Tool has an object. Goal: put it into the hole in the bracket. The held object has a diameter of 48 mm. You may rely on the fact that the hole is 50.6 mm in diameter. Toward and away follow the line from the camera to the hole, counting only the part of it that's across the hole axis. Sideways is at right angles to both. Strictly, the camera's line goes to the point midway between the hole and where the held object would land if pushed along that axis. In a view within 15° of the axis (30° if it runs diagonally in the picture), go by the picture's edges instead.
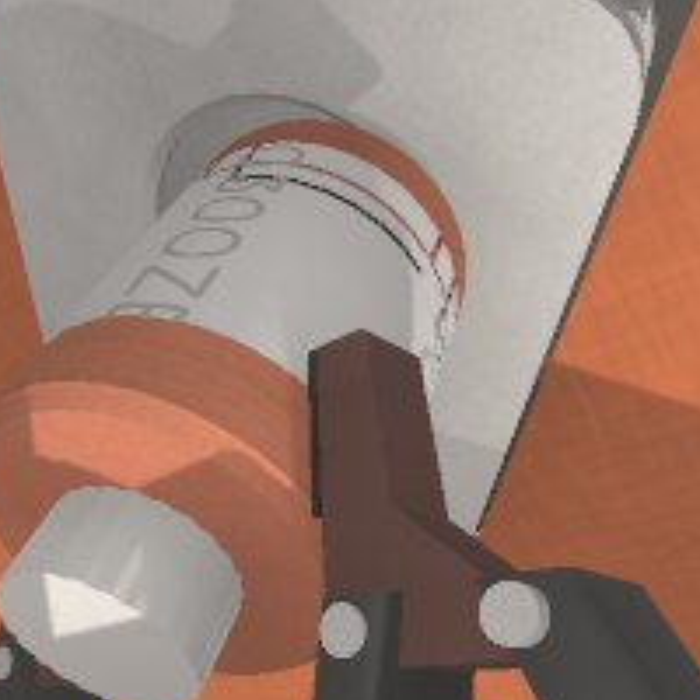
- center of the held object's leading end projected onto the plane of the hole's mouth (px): (328, 251)
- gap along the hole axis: 0.32 cm
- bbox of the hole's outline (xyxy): [151, 106, 421, 368]
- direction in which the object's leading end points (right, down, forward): [0.37, -0.69, 0.62]
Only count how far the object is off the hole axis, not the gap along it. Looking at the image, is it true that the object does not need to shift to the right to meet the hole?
Yes
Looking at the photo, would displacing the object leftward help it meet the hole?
Yes
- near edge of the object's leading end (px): (395, 155)
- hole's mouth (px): (279, 254)
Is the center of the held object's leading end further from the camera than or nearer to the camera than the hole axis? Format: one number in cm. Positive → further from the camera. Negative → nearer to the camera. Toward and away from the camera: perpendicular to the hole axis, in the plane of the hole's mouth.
-0.64
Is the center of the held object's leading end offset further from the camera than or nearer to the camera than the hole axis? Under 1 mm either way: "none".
nearer
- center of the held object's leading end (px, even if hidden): (322, 261)
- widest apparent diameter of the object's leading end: 263 px
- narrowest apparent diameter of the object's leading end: 228 px
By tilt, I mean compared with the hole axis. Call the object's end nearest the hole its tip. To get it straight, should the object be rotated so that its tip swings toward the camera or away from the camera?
Toward the camera
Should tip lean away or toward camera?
toward
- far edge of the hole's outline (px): (225, 340)
